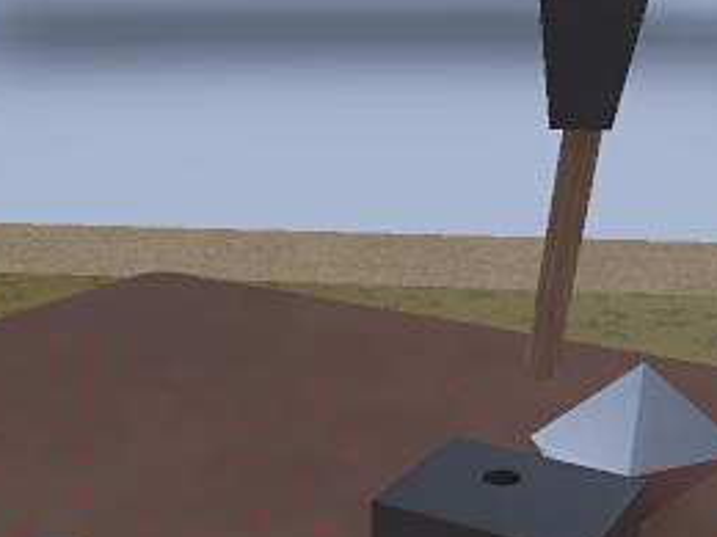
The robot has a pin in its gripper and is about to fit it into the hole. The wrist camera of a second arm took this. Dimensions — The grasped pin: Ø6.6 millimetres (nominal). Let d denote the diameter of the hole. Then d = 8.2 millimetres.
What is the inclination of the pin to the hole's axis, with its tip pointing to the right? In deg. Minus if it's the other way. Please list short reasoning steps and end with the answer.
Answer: Tip at [540, 370]
30 mm back along its center line: [563, 237]
If it were straight, that would be at [552, 220]
The difference has a component of 11.6 px to the right
At about 5.45 px/mm, that's 11.6 / 5.45 = 2.1 mm
Its upper end leans asin(2.1 / 30) = 4° that way, so its tip points to the left
=> -4
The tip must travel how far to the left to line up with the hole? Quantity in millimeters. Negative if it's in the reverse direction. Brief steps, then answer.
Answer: Tip at [540, 370], hole at [501, 476]
Gap along the axis ≈ 23.5 mm
Pushed straight in, it lands at [532, 474]
Its miss has a component of 31.1 px to the right
Scale that way ≈ 4.72 px/mm
Offset = 31.1 / 4.72 = 6.6 mm
=> 6.6
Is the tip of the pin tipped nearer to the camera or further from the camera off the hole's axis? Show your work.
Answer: If it were straight, the pin would be seen about 70° from end-on
It's seen about 54° from end-on
Its upper end leans 70 - 54 = 16° nearer to the camera, so its tip points further from the camera
=> further
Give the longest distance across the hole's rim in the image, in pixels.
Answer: 38 px
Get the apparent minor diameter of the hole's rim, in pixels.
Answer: 17 px
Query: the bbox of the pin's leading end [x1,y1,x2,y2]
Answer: [524, 360, 556, 380]
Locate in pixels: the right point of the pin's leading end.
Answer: [556, 372]
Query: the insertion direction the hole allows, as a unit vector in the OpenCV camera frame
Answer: [0.00, 0.89, 0.45]
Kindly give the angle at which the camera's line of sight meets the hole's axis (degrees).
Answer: 64 deg
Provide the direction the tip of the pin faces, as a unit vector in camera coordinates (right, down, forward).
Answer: [-0.02, 0.72, 0.69]
